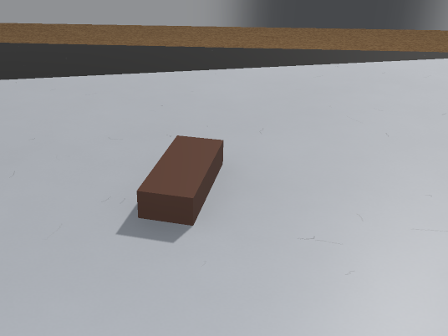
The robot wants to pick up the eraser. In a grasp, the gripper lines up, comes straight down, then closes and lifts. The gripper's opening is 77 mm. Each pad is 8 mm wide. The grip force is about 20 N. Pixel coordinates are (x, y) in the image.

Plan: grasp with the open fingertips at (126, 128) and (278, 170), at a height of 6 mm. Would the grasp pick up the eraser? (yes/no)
no
